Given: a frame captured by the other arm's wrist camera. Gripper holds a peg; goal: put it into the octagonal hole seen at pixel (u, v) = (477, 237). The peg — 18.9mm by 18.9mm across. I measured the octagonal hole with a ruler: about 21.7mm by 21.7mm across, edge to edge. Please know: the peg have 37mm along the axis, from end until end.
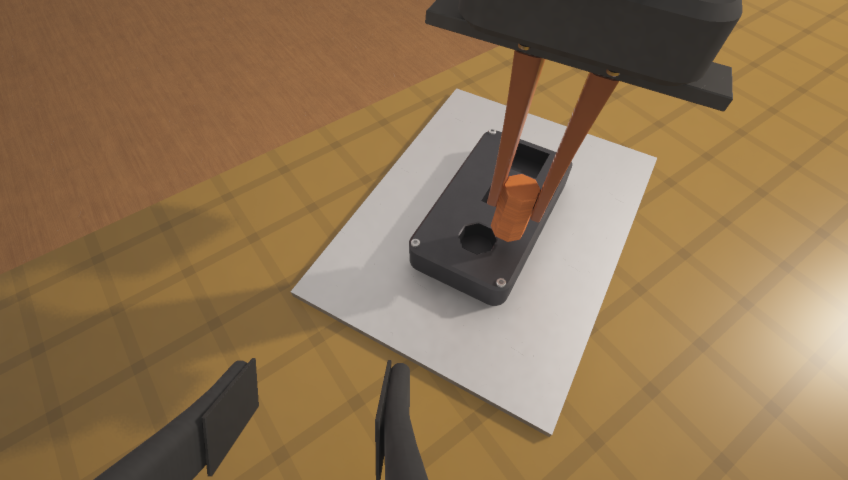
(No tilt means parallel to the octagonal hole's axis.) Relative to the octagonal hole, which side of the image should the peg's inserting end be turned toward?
Right
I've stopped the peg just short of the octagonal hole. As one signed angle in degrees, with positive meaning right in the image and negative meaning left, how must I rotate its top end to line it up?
-4°
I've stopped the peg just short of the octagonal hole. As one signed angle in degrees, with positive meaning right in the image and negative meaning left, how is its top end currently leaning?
4°
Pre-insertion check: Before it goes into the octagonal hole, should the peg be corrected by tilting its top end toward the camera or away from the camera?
Its top end should be tilted 2° toward the camera.
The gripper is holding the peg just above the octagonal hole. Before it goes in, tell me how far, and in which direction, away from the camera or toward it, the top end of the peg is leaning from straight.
2 degrees, away from the camera
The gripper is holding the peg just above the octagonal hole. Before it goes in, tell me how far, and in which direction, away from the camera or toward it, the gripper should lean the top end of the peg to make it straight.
2 degrees, toward the camera
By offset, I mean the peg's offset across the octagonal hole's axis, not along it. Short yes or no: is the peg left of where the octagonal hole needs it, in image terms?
No
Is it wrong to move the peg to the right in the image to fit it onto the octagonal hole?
Yes
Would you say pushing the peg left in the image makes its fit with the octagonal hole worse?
No
